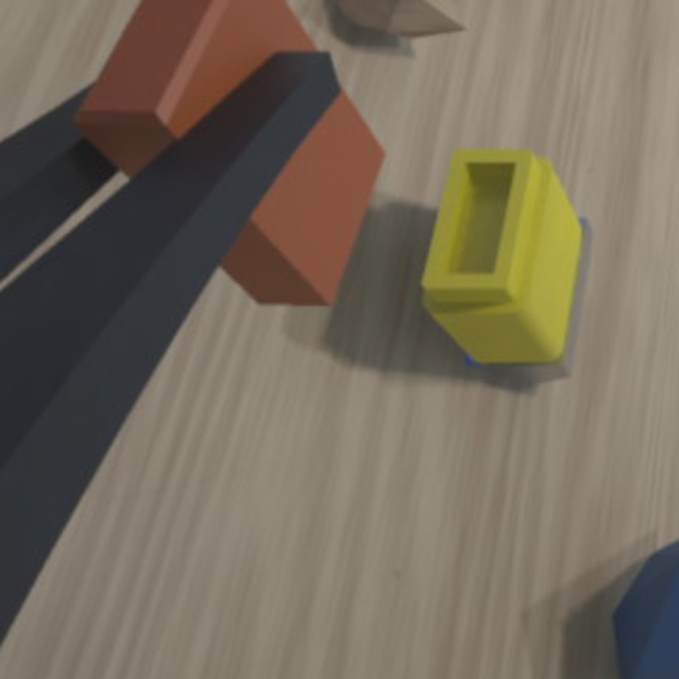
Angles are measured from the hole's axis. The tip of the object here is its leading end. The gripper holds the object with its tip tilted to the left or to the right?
The tip is tilted to the right.
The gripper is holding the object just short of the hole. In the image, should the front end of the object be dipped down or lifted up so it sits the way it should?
up
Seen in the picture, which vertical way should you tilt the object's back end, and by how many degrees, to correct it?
Down, 5.2°
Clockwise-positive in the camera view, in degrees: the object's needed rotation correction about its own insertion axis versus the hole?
-2.2°
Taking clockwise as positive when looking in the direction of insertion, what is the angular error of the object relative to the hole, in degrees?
2.2°
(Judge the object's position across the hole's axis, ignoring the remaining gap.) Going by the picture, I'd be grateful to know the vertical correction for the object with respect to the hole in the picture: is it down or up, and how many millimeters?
Up, 28.3 mm
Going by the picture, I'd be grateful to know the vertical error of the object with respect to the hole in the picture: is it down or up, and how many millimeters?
Down, 28.3 mm
